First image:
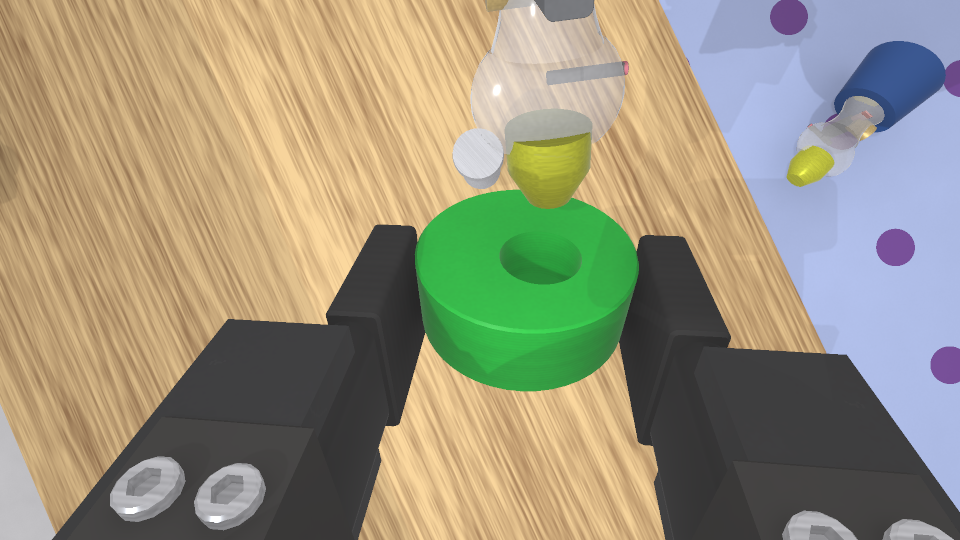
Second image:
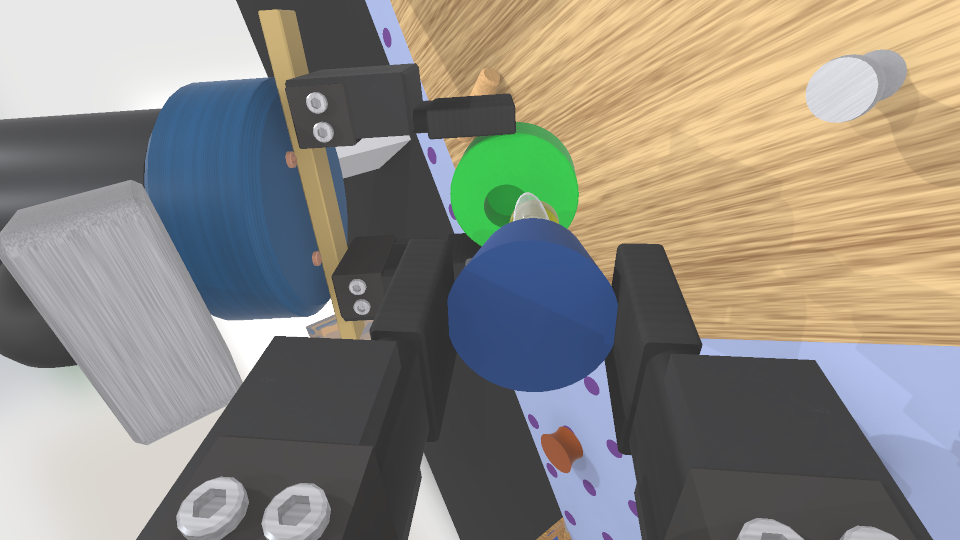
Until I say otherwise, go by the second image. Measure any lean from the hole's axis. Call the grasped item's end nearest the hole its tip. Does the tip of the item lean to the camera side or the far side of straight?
It leans to the far side, by 5.7°.
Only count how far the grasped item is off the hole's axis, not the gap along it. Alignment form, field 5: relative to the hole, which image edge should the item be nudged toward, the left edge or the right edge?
Left edge
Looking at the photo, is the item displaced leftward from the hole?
No
